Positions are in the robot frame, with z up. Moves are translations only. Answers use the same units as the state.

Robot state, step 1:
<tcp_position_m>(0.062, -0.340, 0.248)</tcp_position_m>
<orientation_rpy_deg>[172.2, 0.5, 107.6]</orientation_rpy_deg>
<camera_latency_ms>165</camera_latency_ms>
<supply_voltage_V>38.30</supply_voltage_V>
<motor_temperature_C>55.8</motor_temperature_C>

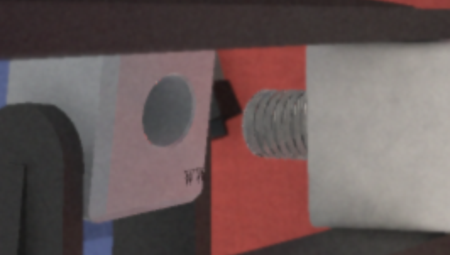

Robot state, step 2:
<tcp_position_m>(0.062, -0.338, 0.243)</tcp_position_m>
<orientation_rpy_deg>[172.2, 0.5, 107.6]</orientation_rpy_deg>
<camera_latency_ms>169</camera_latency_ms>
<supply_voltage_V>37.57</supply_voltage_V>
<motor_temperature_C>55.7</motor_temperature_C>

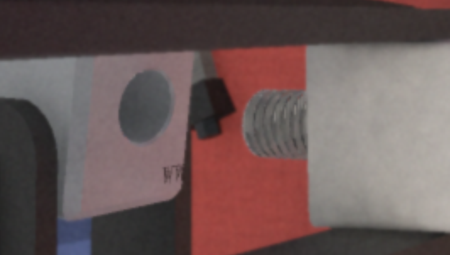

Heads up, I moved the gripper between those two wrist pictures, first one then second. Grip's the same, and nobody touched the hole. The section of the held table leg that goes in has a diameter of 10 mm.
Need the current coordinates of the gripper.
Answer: (0.062, -0.338, 0.243)

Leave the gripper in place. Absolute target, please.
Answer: (0.062, -0.338, 0.243)

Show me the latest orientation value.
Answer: [172.2, 0.5, 107.6]
